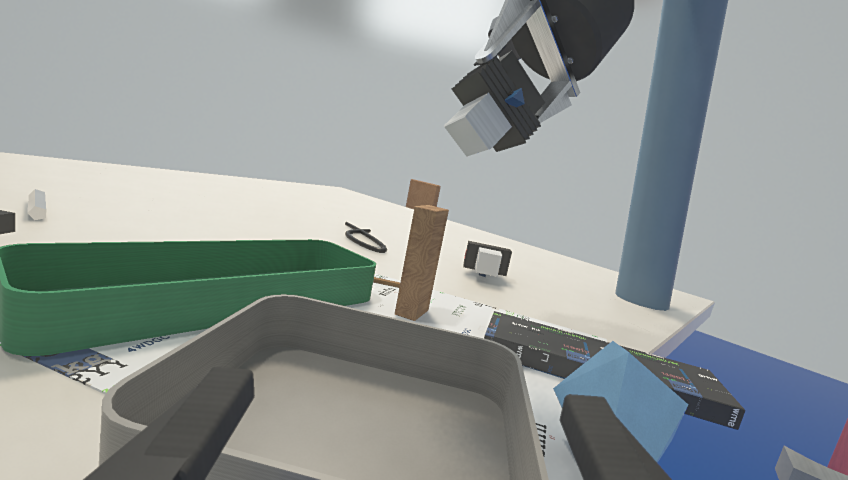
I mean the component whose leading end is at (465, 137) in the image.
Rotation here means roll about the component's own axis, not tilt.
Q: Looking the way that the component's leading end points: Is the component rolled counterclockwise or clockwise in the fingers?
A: Clockwise

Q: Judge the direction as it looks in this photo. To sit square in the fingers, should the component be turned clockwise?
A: Yes

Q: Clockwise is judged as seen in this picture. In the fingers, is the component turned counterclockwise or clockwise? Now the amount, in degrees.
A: Counterclockwise, 16°

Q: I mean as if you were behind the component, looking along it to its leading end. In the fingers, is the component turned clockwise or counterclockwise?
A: Clockwise
